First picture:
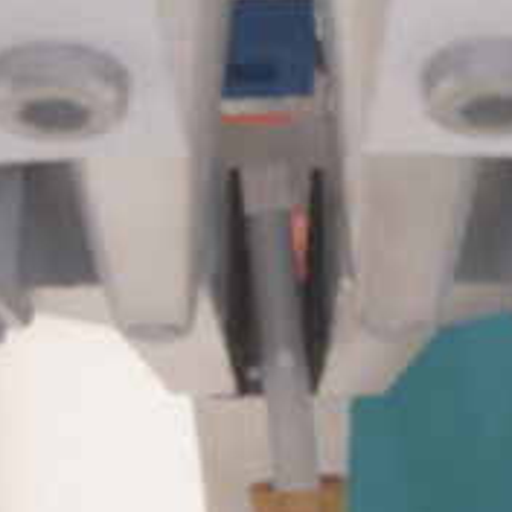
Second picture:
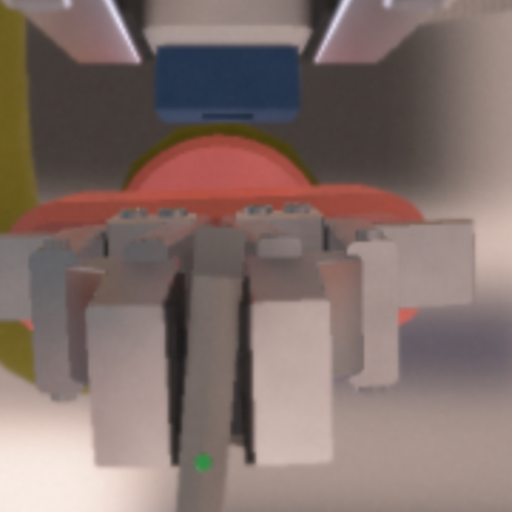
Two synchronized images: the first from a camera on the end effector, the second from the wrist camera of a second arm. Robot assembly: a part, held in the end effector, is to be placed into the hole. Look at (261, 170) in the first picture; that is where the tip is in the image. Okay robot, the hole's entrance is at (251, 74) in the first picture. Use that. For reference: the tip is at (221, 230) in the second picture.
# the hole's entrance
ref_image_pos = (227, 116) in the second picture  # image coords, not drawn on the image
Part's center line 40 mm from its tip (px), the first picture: (297, 490)

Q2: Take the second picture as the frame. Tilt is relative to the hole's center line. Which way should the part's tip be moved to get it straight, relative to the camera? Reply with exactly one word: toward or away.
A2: toward

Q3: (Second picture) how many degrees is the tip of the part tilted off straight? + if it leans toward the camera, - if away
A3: -9°
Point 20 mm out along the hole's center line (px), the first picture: (257, 220)

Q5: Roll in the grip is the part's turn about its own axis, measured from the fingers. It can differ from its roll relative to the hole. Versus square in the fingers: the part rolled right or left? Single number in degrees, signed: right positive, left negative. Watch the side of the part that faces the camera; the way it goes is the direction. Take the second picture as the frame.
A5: 1
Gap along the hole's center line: 14 mm
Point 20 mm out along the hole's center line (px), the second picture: (227, 282)
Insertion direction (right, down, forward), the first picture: [-0.04, -1.00, 0.03]
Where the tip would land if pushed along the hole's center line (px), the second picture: (221, 116)

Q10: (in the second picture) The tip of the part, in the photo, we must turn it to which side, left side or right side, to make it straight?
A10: left

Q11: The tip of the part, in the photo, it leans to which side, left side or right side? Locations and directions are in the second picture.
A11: right
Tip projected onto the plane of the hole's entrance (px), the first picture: (257, 71)
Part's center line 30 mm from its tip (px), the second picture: (202, 479)
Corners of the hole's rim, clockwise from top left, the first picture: (226, 64), (275, 62), (276, 82), (228, 84)
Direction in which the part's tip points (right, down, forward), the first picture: [-0.11, -0.99, -0.12]

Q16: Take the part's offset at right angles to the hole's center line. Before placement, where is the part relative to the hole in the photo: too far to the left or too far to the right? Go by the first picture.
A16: It's too far to the right.

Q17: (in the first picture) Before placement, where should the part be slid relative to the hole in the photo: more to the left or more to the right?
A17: It should be slid more to the left.
